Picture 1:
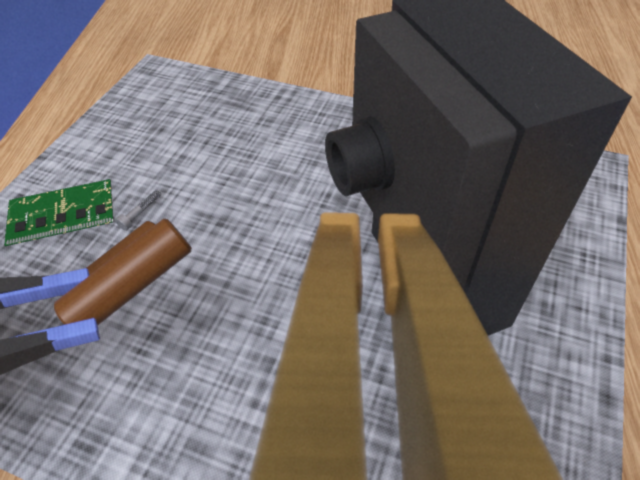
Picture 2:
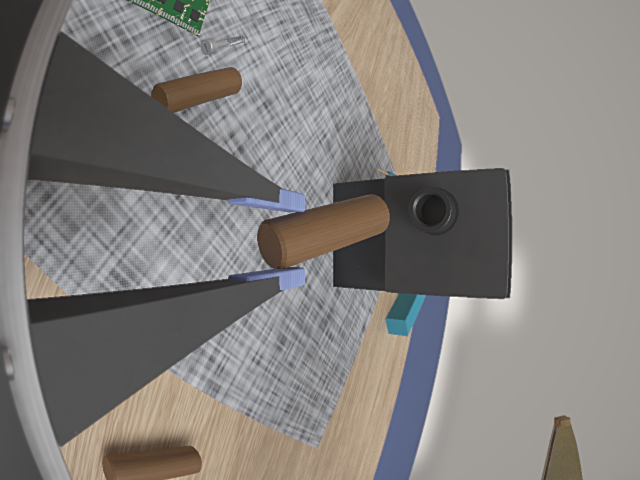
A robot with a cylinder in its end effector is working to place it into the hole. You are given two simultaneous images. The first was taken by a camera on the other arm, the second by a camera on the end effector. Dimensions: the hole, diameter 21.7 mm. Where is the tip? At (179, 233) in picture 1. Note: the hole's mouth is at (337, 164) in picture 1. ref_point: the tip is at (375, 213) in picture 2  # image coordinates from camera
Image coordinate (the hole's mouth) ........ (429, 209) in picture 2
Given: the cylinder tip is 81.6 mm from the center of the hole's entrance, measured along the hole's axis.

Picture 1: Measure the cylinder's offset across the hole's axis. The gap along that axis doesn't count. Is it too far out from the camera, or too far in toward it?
Too far in toward the camera, 2.7 mm.
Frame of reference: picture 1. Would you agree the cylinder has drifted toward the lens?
Yes
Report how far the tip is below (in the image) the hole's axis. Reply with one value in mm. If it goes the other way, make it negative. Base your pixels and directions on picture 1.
10.0
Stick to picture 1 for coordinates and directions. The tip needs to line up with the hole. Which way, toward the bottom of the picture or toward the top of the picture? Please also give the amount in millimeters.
Up, 10.0 mm
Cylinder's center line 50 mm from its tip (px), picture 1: (88, 304)
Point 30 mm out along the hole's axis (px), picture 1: (279, 181)
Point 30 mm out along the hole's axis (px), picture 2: (416, 205)
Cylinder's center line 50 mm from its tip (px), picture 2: (292, 239)
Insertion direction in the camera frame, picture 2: [0.57, 0.00, 0.82]
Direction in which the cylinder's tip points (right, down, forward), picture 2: [0.75, -0.25, 0.61]
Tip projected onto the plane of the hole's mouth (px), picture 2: (422, 222)
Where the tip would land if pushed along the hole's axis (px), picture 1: (344, 184)
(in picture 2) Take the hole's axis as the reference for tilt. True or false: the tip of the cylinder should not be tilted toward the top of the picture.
True
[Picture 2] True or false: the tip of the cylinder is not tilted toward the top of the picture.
False
